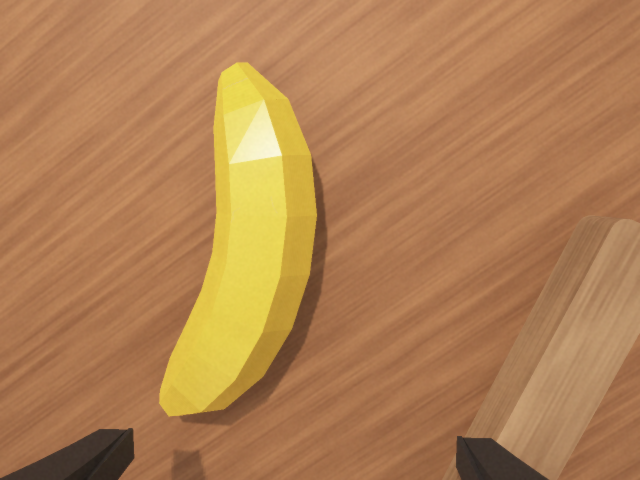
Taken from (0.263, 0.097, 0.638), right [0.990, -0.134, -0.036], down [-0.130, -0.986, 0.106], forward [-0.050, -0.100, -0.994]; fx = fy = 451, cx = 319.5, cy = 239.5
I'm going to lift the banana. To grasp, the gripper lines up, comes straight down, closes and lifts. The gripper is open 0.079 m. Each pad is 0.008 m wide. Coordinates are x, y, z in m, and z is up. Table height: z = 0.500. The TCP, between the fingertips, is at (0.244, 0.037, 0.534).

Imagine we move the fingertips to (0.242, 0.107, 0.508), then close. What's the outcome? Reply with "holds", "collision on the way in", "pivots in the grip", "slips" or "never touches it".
holds

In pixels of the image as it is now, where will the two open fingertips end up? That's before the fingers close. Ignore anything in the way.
(123, 166) and (398, 167)
